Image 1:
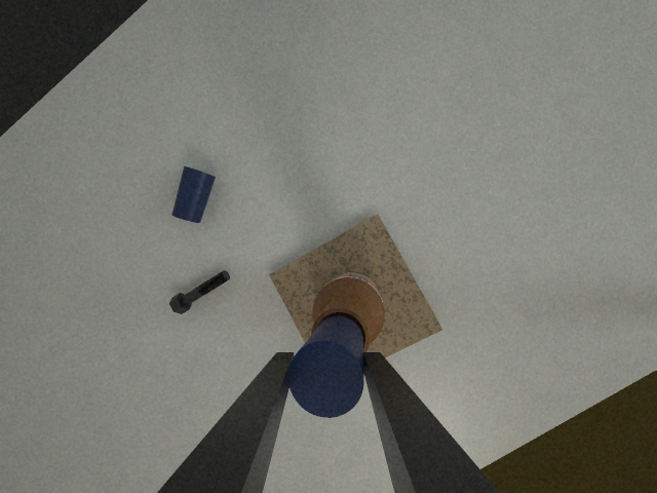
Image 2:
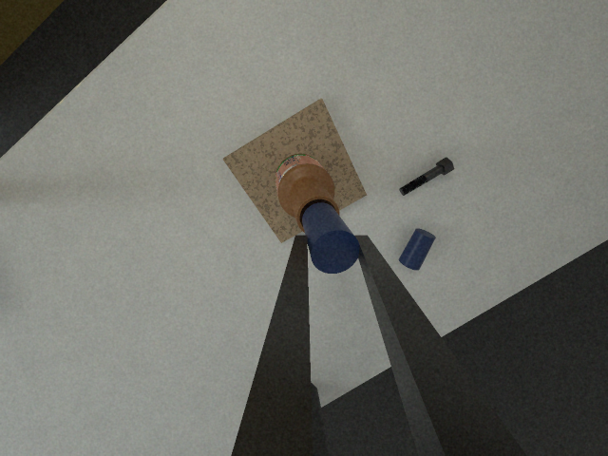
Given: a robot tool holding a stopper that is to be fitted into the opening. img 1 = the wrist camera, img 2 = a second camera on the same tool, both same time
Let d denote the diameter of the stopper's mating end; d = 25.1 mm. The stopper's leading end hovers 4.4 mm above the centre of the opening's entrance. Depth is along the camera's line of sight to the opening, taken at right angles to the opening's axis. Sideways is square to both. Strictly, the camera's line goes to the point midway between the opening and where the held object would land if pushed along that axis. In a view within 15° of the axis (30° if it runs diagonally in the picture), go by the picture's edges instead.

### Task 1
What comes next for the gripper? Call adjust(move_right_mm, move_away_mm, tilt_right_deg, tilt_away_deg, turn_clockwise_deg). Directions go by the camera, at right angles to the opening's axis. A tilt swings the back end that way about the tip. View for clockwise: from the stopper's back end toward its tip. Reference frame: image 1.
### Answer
adjust(0.1, -0.1, 0, 0, 0)
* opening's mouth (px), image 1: (340, 337)
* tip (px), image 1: (338, 340)
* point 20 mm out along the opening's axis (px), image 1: (335, 351)
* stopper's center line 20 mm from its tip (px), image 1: (333, 354)
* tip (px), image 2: (319, 219)
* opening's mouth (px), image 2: (318, 216)
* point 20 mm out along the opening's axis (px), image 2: (324, 229)
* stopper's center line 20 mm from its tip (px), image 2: (326, 232)
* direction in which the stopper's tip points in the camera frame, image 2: [-0.14, -0.43, 0.89]
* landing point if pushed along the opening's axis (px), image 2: (318, 216)
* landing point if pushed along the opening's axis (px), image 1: (339, 337)
